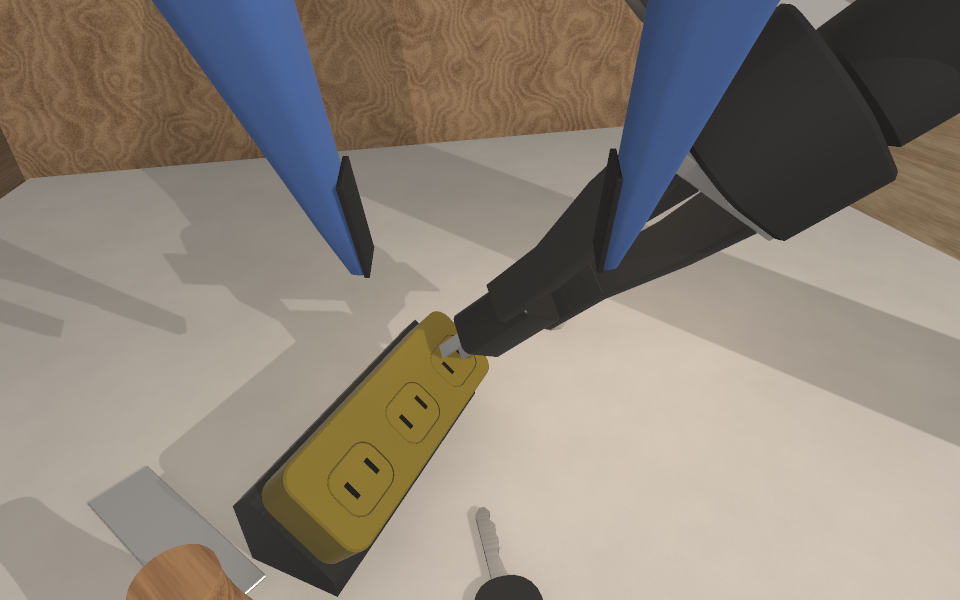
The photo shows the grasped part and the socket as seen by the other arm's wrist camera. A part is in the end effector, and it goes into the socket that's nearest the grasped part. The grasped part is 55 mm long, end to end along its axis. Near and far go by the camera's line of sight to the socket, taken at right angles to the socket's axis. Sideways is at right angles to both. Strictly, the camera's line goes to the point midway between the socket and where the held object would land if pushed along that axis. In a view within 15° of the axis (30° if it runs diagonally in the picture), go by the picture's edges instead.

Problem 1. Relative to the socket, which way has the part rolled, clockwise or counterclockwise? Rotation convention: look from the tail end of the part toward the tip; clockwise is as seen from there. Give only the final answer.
clockwise

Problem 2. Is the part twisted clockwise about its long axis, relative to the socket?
yes

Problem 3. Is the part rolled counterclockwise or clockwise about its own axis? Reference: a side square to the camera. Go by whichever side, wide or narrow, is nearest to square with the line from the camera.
clockwise

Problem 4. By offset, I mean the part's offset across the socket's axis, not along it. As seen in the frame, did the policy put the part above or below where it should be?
Above

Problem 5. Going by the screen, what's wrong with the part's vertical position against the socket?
It's high

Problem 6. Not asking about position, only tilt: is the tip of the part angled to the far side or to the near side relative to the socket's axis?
near side

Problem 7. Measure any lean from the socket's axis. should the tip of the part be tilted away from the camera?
yes

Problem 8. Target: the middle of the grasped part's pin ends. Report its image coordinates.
(450, 353)

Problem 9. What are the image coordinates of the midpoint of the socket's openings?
(454, 360)

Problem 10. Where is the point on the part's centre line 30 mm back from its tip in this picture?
(495, 324)

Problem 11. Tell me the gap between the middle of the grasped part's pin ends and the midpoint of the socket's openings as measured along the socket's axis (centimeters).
0.10 cm

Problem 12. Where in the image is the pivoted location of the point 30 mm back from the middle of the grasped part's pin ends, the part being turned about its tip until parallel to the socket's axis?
(489, 323)

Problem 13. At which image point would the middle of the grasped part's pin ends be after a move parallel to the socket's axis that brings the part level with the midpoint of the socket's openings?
(449, 354)

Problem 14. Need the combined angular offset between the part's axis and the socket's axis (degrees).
7°
